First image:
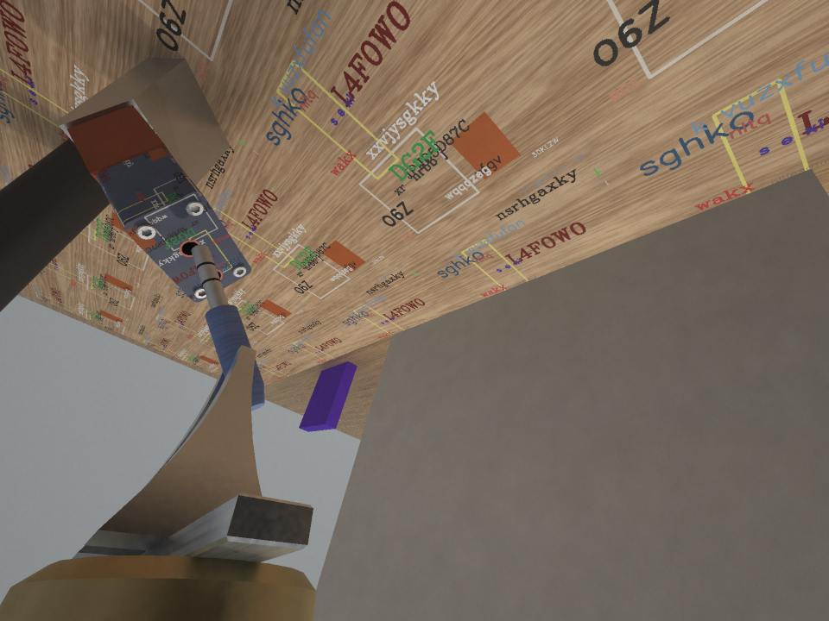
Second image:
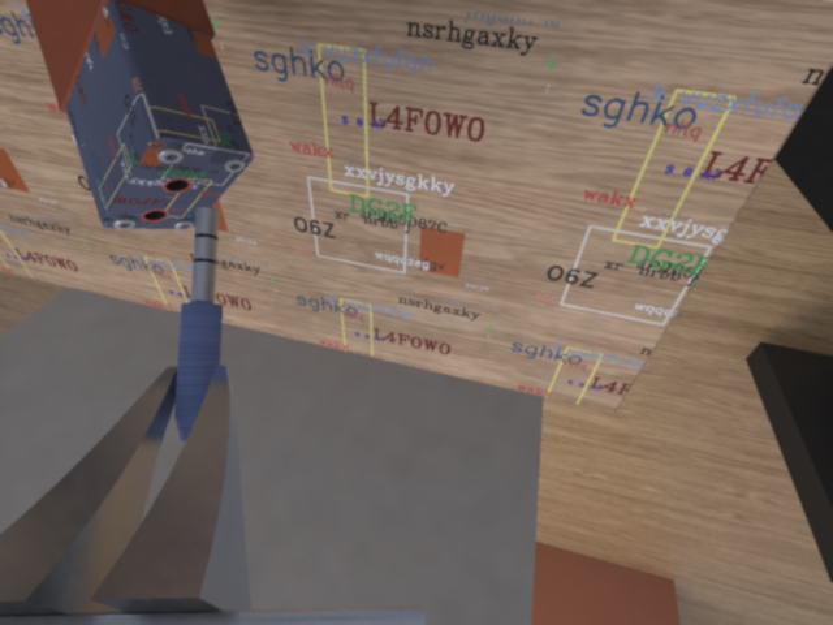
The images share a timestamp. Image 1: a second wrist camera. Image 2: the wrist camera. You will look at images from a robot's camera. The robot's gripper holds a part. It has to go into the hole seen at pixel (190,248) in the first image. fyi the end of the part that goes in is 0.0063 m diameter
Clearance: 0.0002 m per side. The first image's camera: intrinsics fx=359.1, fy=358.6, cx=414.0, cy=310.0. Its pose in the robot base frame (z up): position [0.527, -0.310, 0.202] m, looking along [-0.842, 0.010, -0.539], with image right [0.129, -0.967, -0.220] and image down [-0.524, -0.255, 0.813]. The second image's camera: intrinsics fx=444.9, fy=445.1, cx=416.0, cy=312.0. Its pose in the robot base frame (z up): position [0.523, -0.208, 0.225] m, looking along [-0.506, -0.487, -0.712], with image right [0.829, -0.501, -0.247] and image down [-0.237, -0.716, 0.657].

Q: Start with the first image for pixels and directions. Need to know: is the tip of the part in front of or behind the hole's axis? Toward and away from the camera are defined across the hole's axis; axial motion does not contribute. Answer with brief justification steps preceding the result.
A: The first image: tip at (199, 248), hole at (190, 248)
The second image: tip at (208, 208), hole at (177, 185)
Let g be the gap along the axis, d the offset away from the first image's camera, and s the offset to the right in the first image
s ≈ 3.0 mm
In the first image it looks 1.2 mm out along the axis: 0.58 g + 0.81 d - 0.01 s = 1.2
In the second image it looks 7.9 mm out along the axis: 0.86 g + 0.42 d + 0.28 s = 7.9
Solving: g = 11.5 mm, d = -6.7 mm
=> in front

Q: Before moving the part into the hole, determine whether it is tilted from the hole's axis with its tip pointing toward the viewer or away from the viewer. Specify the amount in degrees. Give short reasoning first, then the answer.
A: If it were straight, the part would be seen about 36° from end-on
It's seen about 54° from end-on
Its rear end leans 54 - 36 = 18° away from the viewer, so its tip points toward the viewer
=> toward, 18°
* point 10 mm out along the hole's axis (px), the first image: (199, 261)
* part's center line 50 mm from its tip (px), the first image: (237, 360)
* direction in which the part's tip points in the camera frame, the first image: [-0.44, -0.85, 0.28]
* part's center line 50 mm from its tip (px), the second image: (198, 373)
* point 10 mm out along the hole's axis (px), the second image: (187, 214)
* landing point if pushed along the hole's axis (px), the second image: (196, 175)
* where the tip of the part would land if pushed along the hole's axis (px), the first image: (189, 233)
